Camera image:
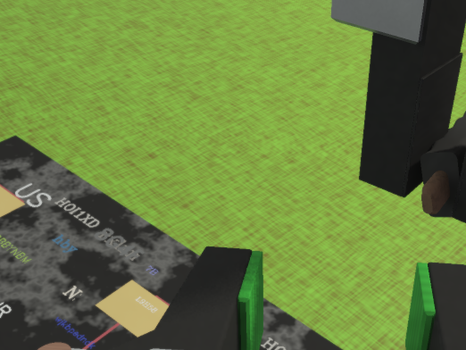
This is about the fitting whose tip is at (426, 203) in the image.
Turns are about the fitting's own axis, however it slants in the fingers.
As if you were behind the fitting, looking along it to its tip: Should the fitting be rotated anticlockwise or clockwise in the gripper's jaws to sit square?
anticlockwise
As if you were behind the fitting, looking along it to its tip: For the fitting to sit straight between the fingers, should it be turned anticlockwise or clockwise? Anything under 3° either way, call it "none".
anticlockwise
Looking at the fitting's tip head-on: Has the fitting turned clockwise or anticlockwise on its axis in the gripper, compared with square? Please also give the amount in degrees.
anticlockwise, 20°
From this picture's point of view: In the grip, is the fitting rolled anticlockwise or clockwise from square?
anticlockwise
